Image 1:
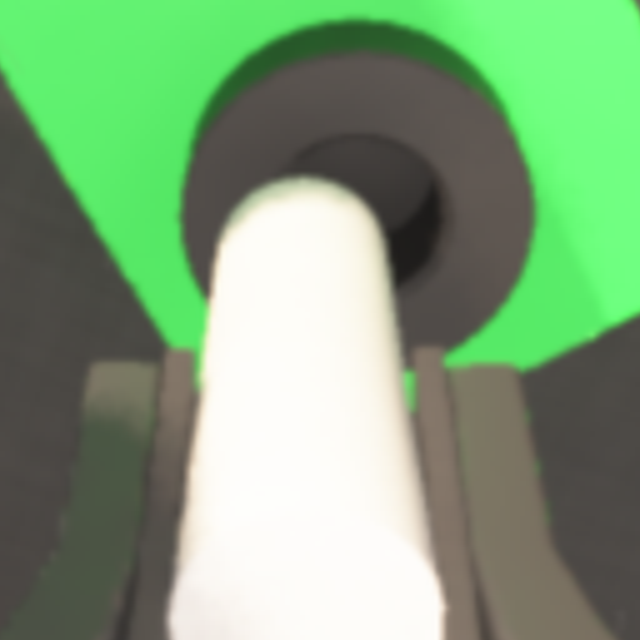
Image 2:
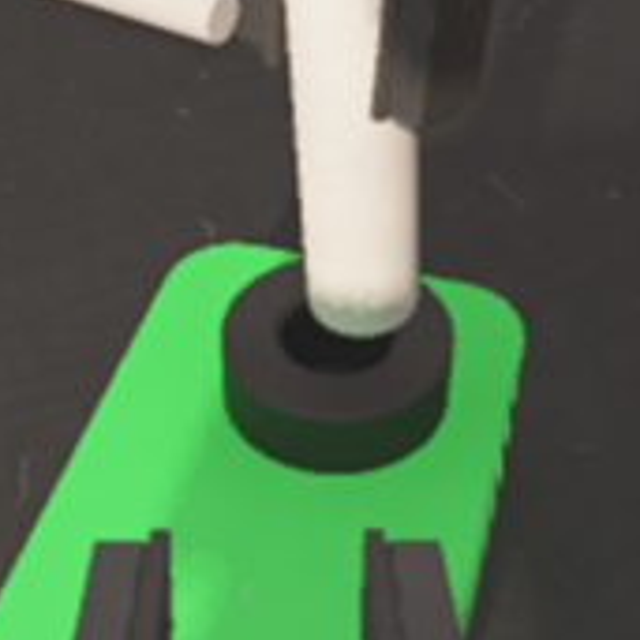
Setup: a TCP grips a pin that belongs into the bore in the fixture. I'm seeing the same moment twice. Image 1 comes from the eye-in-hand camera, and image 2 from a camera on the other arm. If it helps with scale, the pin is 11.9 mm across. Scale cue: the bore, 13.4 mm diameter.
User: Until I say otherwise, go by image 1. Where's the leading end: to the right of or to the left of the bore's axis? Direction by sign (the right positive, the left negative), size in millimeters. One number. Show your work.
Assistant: Leading end at [301, 257], bore at [358, 223]
Gap along the axis ≈ 8.7 mm
Pushed straight in, it lands at [302, 214]
Its miss has a component of 55.9 px to the left
Scale that way ≈ 12.91 px/mm
Offset = 55.9 / 12.91 = 4.3 mm
Answer: -4.3

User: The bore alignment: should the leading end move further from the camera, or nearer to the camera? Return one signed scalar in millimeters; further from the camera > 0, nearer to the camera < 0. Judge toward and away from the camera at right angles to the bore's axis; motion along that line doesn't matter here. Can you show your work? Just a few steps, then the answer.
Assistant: Image 1: leading end at [301, 257], bore at [358, 223]
Image 2: leading end at [363, 295], bore at [337, 329]
Let g be the gap along the axis, d the offset away from image 1's camera, and s the offset to the right in image 1
s ≈ -4.3 mm
In image 1 it looks 2.2 mm out along the axis: 0.37 g + 0.93 d + 0.04 s = 2.2
In image 2 it looks 3.8 mm out along the axis: 0.71 g + 0.54 d + 0.44 s = 3.8
Solving: g = 8.7 mm, d = -0.9 mm
Answer: 0.9

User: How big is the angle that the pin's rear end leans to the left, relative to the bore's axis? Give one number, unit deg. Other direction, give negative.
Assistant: 0

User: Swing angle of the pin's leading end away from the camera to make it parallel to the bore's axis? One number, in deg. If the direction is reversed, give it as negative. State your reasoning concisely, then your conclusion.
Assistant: If it were straight, the pin would be seen about 23° from end-on
It's seen about 18° from end-on
Its rear end leans 23 - 18 = 5° nearer to the camera, so its leading end points further from the camera
Answer: -5
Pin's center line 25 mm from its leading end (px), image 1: [303, 389]
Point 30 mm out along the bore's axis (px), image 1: [372, 399]
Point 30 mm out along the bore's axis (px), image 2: [342, 119]
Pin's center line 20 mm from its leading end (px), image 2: [358, 156]
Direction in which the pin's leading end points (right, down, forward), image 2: [0.07, 0.77, 0.63]
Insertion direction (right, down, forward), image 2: [0.02, 0.80, 0.60]
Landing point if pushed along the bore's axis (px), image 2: [360, 350]

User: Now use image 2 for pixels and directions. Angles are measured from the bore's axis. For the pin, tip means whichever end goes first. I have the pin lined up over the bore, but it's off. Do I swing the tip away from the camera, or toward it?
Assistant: Toward the camera.

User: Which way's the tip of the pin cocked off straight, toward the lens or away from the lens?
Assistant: Away
